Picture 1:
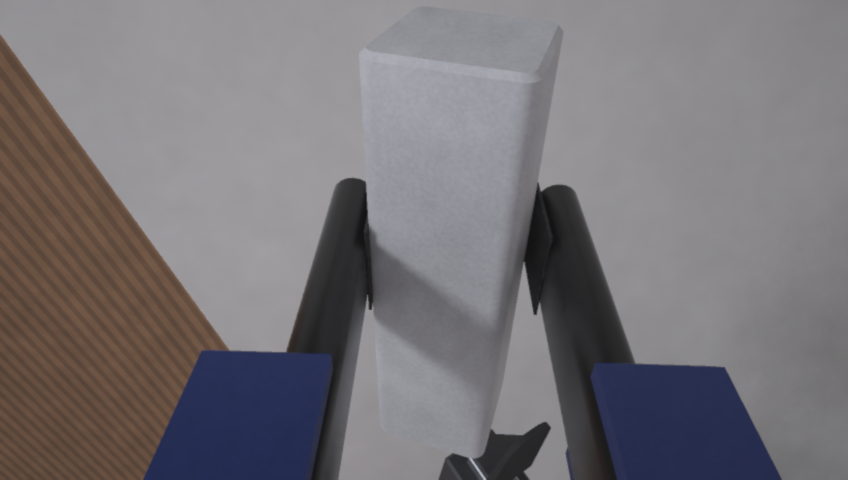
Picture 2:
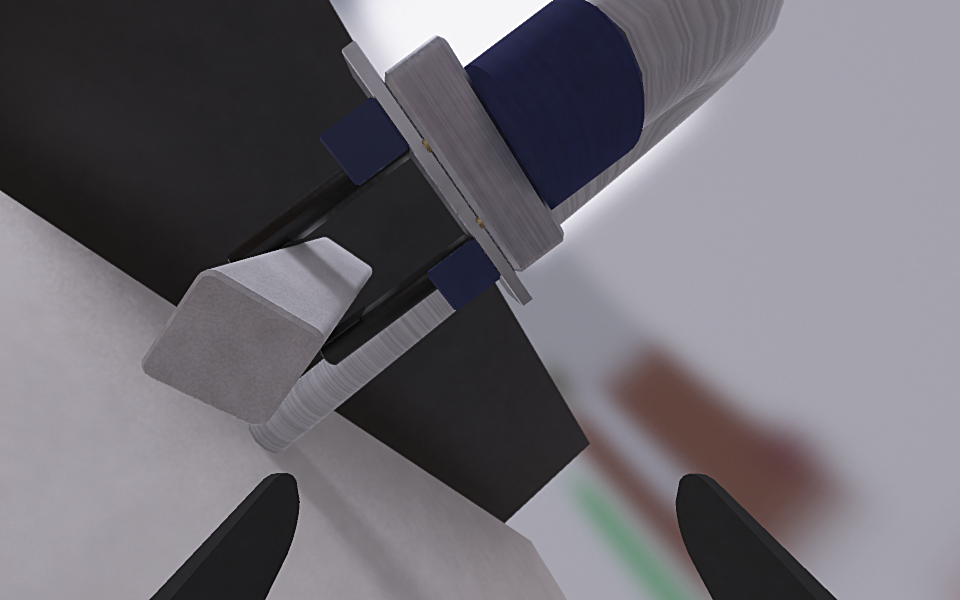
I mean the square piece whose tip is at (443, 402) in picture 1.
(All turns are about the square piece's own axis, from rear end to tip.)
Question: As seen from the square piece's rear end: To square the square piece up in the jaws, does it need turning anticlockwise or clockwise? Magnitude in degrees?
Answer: Anticlockwise, 16.8 degrees

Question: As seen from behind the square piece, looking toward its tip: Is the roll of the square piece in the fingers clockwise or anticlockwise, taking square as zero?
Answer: Clockwise

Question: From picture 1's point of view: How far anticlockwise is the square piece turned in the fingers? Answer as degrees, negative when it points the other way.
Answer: -16.8
